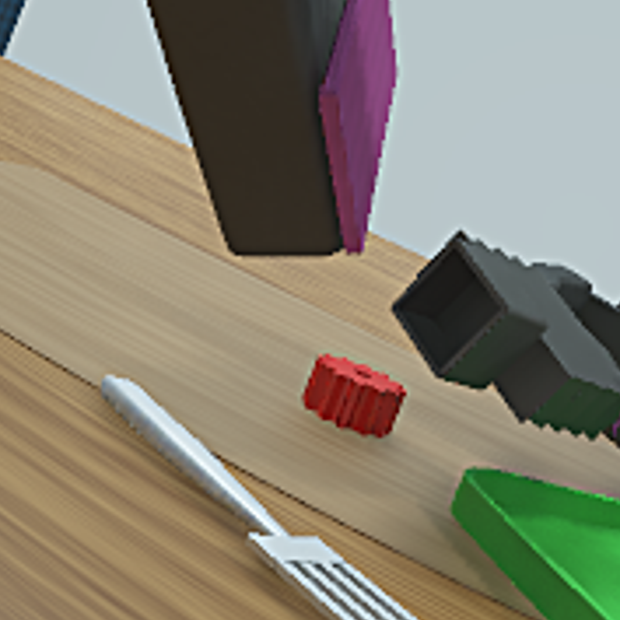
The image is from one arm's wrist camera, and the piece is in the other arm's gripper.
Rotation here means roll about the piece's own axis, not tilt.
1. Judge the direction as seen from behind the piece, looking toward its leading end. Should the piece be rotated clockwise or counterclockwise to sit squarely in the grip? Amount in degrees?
18 degrees clockwise

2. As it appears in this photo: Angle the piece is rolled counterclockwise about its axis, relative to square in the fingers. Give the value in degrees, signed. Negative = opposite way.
-18

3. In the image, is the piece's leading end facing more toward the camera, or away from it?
toward
